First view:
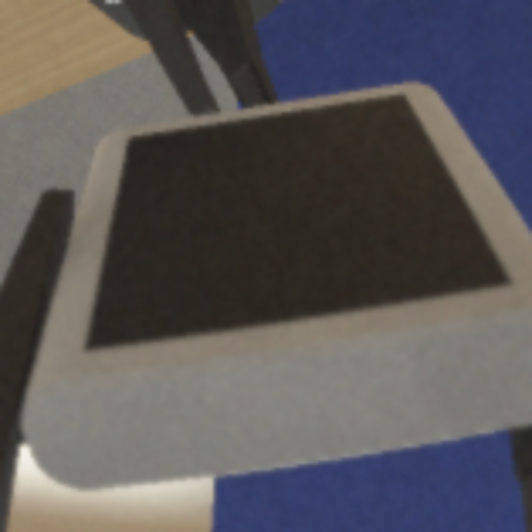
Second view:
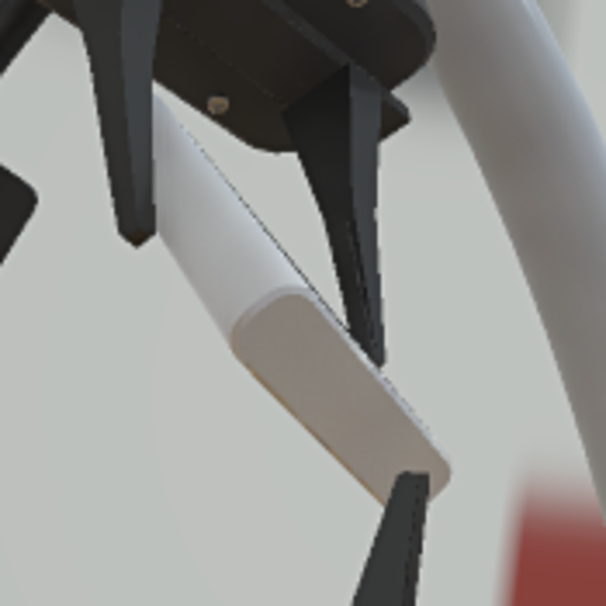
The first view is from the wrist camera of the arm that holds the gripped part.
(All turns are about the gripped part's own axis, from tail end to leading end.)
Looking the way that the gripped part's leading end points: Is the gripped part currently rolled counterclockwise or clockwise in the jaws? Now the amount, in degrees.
14.8 degrees counterclockwise
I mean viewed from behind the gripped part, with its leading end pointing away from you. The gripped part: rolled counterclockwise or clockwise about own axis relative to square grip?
Counterclockwise
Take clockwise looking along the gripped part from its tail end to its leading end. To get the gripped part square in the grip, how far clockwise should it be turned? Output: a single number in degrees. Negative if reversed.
14.8
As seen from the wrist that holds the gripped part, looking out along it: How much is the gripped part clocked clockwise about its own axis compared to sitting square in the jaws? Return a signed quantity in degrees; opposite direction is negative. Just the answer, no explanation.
-14.8
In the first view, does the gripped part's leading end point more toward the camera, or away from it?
Away
